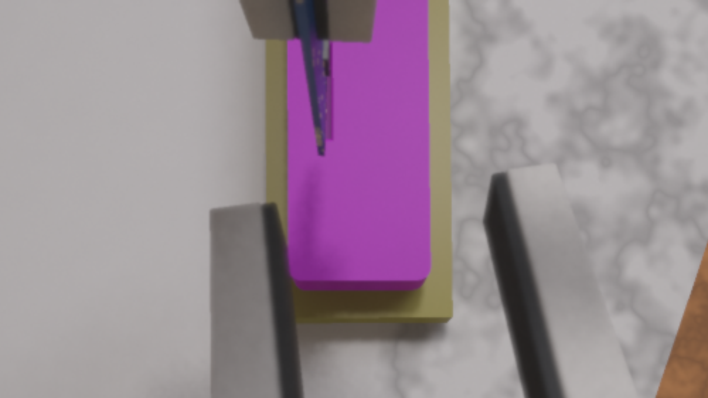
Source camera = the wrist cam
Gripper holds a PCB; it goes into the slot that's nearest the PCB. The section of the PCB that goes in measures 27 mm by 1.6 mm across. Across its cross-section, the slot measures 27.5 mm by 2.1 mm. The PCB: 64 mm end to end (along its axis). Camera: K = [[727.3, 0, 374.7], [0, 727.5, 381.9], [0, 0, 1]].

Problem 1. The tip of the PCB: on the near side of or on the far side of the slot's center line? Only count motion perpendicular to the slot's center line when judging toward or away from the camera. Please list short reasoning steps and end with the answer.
Bottom at [323, 98], slot at [327, 91]
Gap along the axis ≈ 40.1 mm
Pushed straight in, it lands at [329, 157]
Its miss has a component of 66.4 px to the near side
Scale that way ≈ 3.47 px/mm
Offset = 66.4 / 3.47 = 19.1 mm
Answer: near side

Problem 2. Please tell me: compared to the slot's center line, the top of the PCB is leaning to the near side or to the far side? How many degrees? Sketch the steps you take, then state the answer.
If it were straight, the PCB would be seen about 23° from end-on
It's seen about 23° from end-on
Its top leans 23 - 23 = 0°
Answer: 0°

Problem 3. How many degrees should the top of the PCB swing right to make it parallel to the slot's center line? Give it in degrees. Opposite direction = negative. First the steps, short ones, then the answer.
Bottom at [323, 98]
30 mm back along its center line: [315, 31]
If it were straight, that would be at [315, 31]
The difference has a component of 0.0 px right
At about 5.3 px/mm, that's 0.0 / 5.3 = 0.0 mm
Its top leans asin(0.0 / 30) = 0° that way
Answer: 0
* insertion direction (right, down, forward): [-0.03, 0.03, 1.00]
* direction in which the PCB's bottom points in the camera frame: [-0.03, 0.03, 1.00]
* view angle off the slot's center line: 24°
